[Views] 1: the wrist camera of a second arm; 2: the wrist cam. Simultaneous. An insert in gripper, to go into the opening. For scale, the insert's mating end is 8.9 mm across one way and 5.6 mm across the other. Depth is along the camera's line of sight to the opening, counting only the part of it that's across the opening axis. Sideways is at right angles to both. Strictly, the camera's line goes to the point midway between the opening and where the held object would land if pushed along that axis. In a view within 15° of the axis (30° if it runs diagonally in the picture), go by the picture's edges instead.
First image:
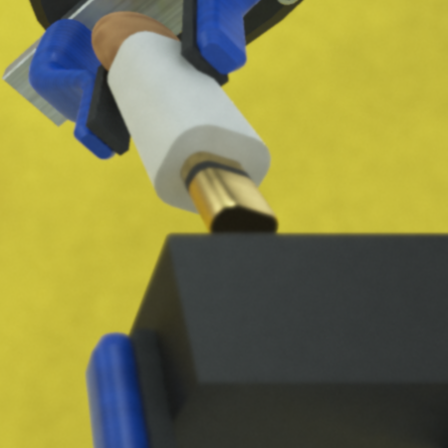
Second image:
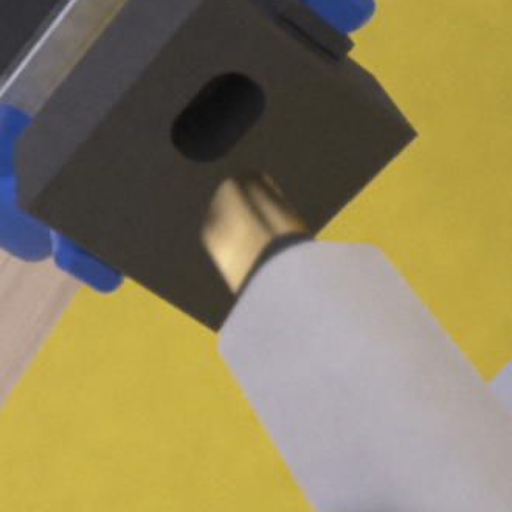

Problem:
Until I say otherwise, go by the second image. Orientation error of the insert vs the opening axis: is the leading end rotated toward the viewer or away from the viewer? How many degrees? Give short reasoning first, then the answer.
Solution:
Leading end at [232, 206]
30 mm back along its center line: [405, 457]
If it were straight, that would be at [310, 410]
The difference has a component of 94.4 px away from the viewer
At about 9.91 px/mm, that's 94.4 / 9.91 = 9.5 mm
Its back end leans asin(9.5 / 30) = 18° that way, so its leading end points toward the viewer
Final answer: 18° toward
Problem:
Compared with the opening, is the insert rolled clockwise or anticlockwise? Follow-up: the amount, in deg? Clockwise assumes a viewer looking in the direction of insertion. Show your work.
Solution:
Across its leading end, its midline runs from [212, 240] to [252, 171]
Matched to the opening, that would run from [202, 238] to [263, 174]
So it's rolled about 19° anticlockwise
Final answer: 19° anticlockwise
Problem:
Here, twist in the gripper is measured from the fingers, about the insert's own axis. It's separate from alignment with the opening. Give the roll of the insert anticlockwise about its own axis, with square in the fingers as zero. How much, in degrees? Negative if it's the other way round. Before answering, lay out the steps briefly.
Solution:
Across its leading end, its midline runs from [212, 240] to [252, 171]
Square in the fingers, that would run from [226, 238] to [238, 172]
So it's rolled about 21° clockwise
Final answer: -21
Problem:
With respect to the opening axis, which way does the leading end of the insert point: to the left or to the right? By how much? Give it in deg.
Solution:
10° left
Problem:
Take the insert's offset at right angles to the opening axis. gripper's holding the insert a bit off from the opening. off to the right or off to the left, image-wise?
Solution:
to the left
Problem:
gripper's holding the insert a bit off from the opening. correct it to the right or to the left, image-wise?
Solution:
to the right
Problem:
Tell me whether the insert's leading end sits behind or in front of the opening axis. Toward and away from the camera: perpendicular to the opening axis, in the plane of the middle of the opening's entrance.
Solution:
behind
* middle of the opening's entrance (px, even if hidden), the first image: [239, 279]
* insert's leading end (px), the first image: [244, 227]
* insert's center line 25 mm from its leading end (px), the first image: [189, 134]
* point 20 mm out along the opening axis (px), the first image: [201, 144]
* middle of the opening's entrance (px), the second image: [217, 118]
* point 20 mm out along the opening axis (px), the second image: [259, 219]
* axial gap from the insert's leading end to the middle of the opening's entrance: 9.2 mm
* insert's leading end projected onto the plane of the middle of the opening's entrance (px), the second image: [215, 162]
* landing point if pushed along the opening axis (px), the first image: [263, 293]
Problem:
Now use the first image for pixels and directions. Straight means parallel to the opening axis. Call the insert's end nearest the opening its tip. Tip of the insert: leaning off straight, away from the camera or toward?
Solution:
Toward
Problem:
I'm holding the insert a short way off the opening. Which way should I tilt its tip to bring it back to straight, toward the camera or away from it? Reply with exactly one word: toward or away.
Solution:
away
